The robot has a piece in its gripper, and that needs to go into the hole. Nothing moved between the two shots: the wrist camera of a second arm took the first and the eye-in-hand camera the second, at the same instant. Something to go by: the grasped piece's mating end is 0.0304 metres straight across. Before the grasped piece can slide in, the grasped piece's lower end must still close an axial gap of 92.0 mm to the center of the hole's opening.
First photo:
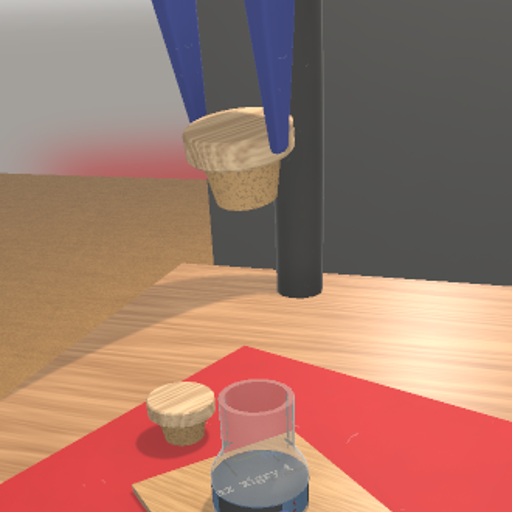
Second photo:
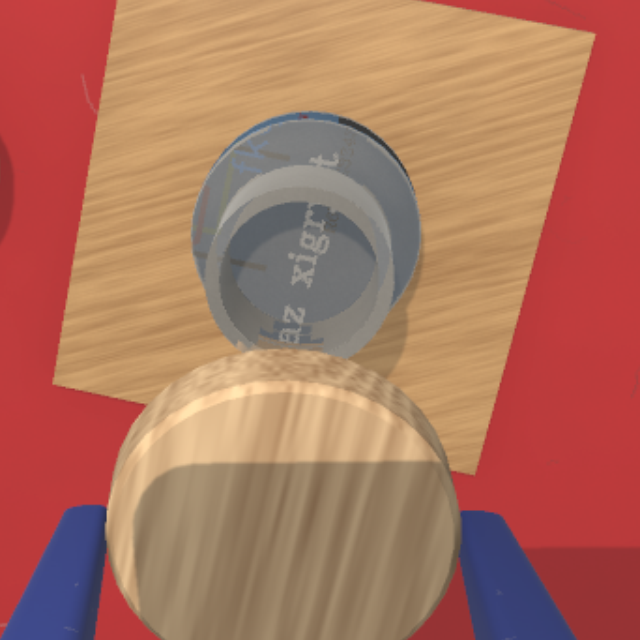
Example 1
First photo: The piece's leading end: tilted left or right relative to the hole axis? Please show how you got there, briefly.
Leading end at [246, 197]
20 mm back along its center line: [239, 146]
If it were straight, that would be at [244, 144]
The difference has a component of 4.6 px left
At about 2.56 px/mm, that's 4.6 / 2.56 = 1.8 mm
Its tail end leans asin(1.8 / 20) = 5° that way, so its leading end points right
Answer: right
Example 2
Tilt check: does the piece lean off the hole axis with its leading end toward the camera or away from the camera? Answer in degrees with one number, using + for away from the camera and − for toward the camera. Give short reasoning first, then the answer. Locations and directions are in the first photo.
If it were straight, the piece would be seen about 78° from end-on
It's seen about 69° from end-on
Its tail end leans 78 - 69 = 9° toward the camera, so its leading end points away from the camera
Answer: 9
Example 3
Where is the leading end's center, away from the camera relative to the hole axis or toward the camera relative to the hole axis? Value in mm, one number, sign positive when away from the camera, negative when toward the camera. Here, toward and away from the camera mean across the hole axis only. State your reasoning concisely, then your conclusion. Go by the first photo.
The first photo: leading end at [246, 197], hole at [256, 396]
The second photo: leading end at [277, 431], hole at [298, 280]
Let g be the gap along the axis, d the offset away from the first photo's camera, and s the offset to the right in the first photo
s ≈ -0.1 mm
In the first photo it looks 80.9 mm out along the axis: 0.88 g + 0.48 d = 80.9
In the second photo it looks 0.0 mm across the axis (right is positive): -0.84 d + 0.54 s = 0.0
Solving: g = 92.0 mm, d = -0.1 mm
Answer: -0.1
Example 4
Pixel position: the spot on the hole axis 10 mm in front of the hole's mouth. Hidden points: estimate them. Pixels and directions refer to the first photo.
[255, 378]
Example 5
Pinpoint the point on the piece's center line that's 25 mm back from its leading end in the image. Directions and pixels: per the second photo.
[281, 529]
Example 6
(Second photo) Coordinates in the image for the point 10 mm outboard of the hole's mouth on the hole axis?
[296, 292]
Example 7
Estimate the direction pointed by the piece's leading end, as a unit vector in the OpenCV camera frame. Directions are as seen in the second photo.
[0.08, -0.45, 0.89]
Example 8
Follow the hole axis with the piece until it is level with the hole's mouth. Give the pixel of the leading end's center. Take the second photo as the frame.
[298, 281]
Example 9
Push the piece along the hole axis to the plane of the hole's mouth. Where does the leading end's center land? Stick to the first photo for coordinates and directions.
[256, 396]
